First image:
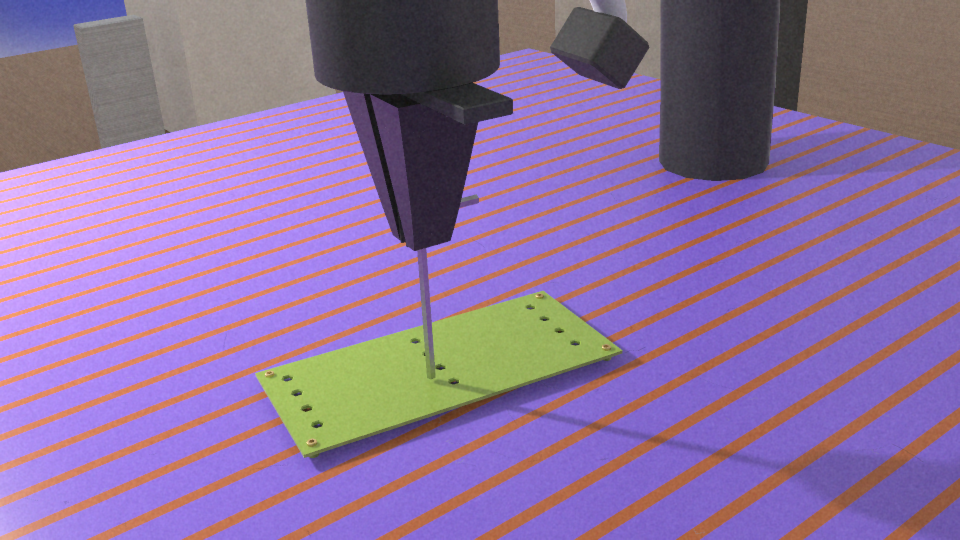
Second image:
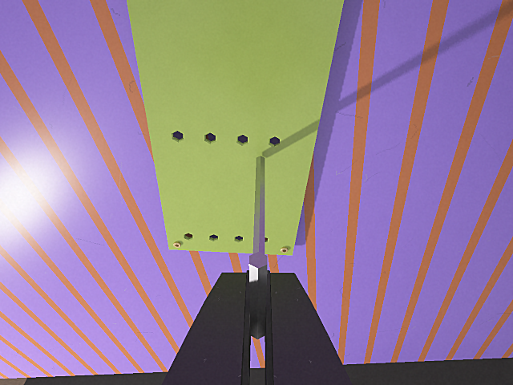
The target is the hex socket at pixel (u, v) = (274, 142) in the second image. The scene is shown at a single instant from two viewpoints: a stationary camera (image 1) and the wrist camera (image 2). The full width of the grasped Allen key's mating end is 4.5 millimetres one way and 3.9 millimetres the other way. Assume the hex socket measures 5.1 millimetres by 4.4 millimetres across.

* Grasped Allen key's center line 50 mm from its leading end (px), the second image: (259, 241)
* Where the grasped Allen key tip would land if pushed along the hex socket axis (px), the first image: (431, 380)
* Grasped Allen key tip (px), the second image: (260, 159)
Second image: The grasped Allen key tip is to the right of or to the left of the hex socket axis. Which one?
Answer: Left
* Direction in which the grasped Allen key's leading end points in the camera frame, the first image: [0.04, 0.90, 0.43]
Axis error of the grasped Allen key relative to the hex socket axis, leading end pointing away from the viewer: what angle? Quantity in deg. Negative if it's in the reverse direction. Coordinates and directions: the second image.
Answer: 0.5
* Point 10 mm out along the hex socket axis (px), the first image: (452, 362)
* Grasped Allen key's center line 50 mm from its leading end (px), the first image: (424, 278)
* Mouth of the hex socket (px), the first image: (454, 380)
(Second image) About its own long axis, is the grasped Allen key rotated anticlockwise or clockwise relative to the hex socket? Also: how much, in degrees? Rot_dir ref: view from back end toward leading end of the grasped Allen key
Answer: Anticlockwise, 3.3°
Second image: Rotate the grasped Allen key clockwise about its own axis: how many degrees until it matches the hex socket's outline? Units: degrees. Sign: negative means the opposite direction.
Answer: 3.3
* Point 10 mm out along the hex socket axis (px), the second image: (275, 154)
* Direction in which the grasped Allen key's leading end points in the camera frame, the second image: [0.02, -0.64, 0.77]
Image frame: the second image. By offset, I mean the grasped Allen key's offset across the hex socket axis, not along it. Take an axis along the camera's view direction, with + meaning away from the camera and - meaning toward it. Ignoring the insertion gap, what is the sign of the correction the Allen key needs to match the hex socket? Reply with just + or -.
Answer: -
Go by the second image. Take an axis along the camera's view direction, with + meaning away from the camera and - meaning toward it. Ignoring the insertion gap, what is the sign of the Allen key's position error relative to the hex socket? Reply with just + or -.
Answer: +
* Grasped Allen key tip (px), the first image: (431, 377)
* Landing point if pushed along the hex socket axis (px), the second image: (260, 157)
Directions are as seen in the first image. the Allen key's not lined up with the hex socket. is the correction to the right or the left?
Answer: to the right
